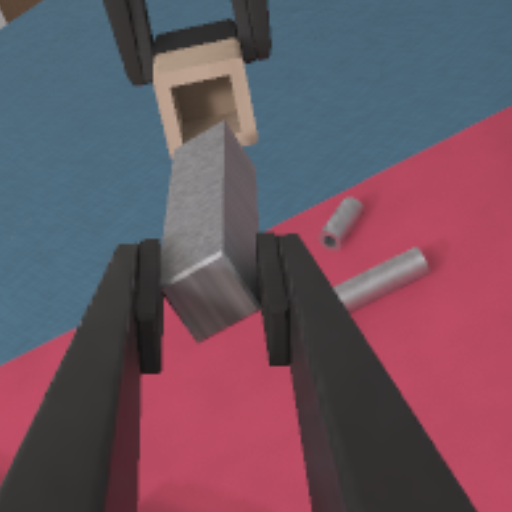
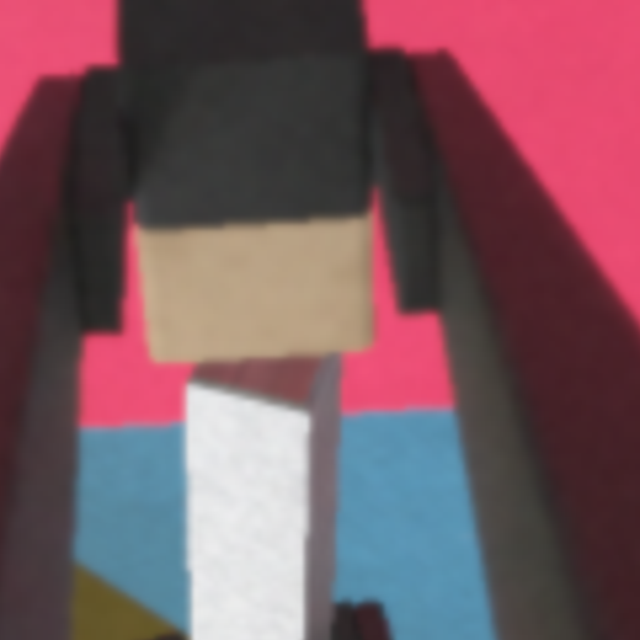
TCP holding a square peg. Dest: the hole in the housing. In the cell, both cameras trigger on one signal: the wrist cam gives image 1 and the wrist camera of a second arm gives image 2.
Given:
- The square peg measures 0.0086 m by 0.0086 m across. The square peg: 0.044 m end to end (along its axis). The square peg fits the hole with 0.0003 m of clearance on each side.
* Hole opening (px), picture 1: [206, 109]
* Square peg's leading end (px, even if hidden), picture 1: [215, 157]
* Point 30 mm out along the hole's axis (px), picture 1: [212, 182]
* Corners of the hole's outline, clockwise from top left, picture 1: [169, 87], [230, 74], [241, 132], [182, 144]
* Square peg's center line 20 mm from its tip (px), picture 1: [213, 213]
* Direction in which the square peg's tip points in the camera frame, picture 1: [0.03, -0.45, 0.89]
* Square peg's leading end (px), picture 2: [266, 349]
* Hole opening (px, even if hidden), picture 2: [257, 274]
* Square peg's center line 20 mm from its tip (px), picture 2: [264, 533]
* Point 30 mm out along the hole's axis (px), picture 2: [276, 564]
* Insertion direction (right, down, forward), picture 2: [-0.06, -0.75, -0.65]
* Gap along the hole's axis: 11 mm
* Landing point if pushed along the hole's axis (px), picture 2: [258, 233]
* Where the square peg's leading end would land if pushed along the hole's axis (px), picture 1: [212, 132]
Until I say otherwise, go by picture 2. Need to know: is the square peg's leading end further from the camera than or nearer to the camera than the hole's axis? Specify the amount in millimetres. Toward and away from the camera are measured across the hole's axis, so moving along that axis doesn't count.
4 mm further
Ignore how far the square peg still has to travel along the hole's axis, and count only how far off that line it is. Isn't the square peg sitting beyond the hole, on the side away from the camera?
Yes
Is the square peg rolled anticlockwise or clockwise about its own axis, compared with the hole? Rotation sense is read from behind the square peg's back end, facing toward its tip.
Anticlockwise
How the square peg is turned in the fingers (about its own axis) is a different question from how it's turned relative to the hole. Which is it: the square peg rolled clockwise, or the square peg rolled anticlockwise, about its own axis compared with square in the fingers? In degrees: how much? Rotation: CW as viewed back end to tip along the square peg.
29° anticlockwise
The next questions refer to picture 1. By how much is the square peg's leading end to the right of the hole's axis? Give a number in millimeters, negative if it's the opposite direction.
1
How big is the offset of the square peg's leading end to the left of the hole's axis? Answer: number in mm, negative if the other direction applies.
-1
